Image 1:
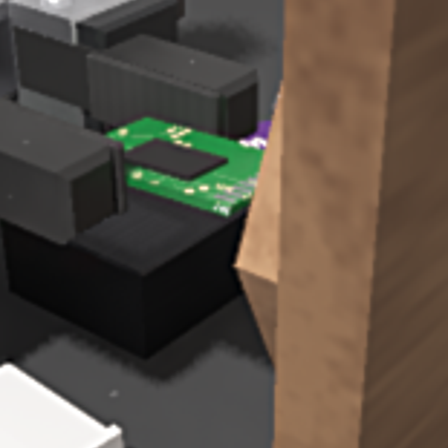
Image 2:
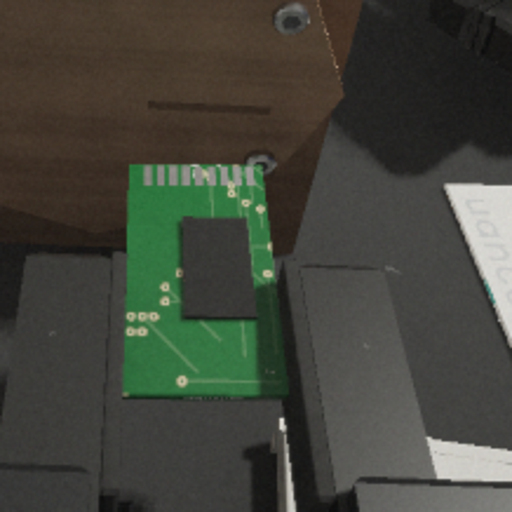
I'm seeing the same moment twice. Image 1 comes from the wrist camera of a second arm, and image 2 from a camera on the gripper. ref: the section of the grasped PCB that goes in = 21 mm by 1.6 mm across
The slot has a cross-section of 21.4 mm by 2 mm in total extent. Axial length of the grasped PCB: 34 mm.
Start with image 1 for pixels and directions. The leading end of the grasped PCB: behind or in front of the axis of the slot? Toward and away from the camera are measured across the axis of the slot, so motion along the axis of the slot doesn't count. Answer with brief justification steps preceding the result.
Image 1: tip at (271, 188), slot at (333, 225)
Image 2: tip at (195, 167), slot at (209, 108)
Let g be the gap along the axis, d the offset away from image 1's camera, and s the offset downward in image 1
s ≈ -2.0 mm
In image 1 it looks 10.6 mm out along the axis: 0.89 g - 0.46 d = 10.6
In image 2 it looks -3.0 mm across the axis (right is positive): -0.9 d + 0.43 s = -3.0
Solving: g = 13.1 mm, d = 2.4 mm
=> behind
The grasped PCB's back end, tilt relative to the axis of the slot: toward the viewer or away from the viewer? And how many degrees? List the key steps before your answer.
Tip at (271, 188)
20 mm back along its center line: (170, 158)
If it were straight, that would be at (169, 151)
The difference has a component of 2.5 px away from the viewer
At about 3.74 px/mm, that's 2.5 / 3.74 = 0.7 mm
Its back end leans asin(0.7 / 20) = 2° that way, so its tip points toward the viewer
=> 2° away
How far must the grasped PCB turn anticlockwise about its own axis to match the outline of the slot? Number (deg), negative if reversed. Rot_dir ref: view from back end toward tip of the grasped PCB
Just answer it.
-4
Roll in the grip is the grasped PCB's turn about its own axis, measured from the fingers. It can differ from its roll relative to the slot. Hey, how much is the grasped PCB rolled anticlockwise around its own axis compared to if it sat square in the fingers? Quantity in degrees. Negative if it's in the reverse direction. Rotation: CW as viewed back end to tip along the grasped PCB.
4
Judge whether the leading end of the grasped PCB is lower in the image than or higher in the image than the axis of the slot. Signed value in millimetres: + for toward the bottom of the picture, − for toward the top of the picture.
-2.0
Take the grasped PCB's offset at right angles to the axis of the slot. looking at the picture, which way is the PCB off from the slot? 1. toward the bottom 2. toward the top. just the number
2
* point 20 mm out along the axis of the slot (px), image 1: (223, 184)
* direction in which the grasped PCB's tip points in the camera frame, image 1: [0.79, 0.30, -0.53]
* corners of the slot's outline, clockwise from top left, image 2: (148, 101), (271, 107), (269, 115), (147, 109)
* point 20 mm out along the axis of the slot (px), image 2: (216, 205)
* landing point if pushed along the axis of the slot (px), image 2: (192, 106)
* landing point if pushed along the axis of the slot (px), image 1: (345, 215)
